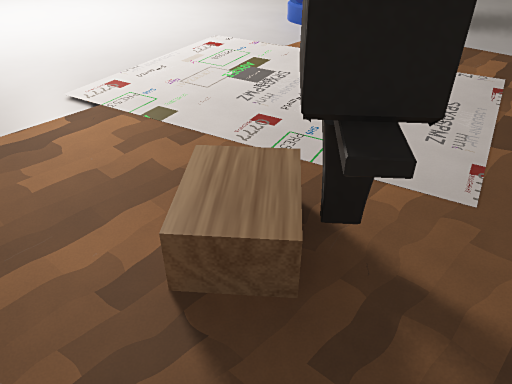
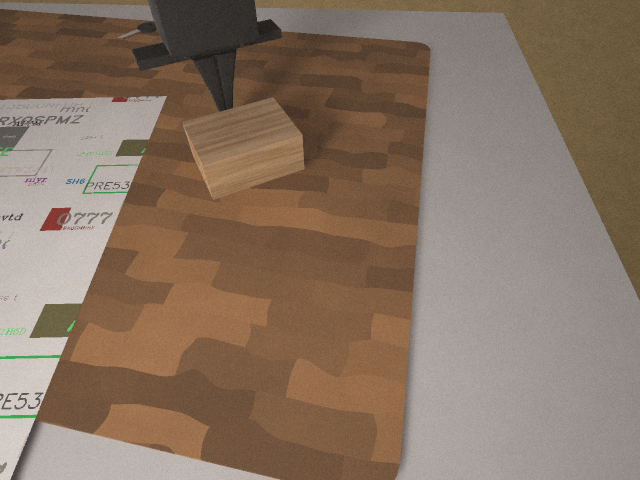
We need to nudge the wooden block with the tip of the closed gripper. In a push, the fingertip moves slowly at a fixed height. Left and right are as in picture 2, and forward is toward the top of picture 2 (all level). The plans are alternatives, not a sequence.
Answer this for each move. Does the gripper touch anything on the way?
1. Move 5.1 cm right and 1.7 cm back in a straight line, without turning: Yes
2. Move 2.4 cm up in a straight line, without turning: No
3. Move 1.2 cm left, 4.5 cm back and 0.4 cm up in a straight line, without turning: Yes
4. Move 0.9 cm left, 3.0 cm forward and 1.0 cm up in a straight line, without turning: No
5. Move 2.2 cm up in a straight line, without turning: No
